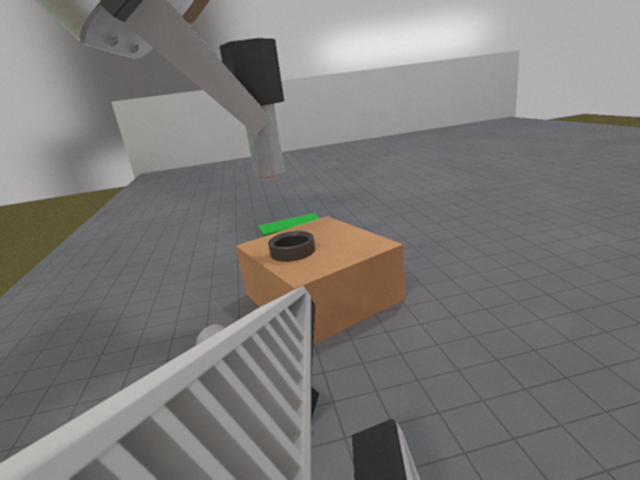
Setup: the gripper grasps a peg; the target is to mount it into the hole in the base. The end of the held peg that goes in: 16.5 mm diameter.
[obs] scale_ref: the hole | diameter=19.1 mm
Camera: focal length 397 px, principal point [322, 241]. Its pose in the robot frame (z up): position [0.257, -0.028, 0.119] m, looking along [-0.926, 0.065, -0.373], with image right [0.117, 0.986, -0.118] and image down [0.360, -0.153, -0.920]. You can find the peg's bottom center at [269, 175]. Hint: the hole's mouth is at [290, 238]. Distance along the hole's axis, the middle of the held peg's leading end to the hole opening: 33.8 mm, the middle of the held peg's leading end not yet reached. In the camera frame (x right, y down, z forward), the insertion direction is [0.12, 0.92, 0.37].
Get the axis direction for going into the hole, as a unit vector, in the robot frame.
[0.00, 0.00, -1.00]
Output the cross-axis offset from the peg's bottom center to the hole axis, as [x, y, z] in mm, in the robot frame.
[12.7, 5.9, 0.0]
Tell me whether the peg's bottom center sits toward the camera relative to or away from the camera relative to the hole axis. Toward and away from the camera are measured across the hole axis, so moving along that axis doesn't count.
away
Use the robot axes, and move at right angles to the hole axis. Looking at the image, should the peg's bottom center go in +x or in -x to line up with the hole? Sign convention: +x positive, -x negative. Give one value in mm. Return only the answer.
13
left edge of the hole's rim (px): [273, 241]
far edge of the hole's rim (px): [289, 233]
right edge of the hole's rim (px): [307, 236]
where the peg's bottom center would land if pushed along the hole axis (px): [279, 232]
